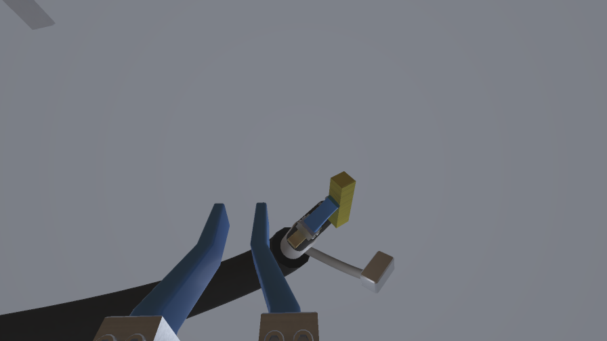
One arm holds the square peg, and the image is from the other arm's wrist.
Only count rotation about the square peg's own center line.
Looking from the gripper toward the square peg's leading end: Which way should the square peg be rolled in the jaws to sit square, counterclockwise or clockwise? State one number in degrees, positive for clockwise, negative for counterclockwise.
13.9
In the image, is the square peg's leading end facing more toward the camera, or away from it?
toward
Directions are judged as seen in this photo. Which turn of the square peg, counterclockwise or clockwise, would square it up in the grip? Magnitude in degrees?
counterclockwise, 13.9°
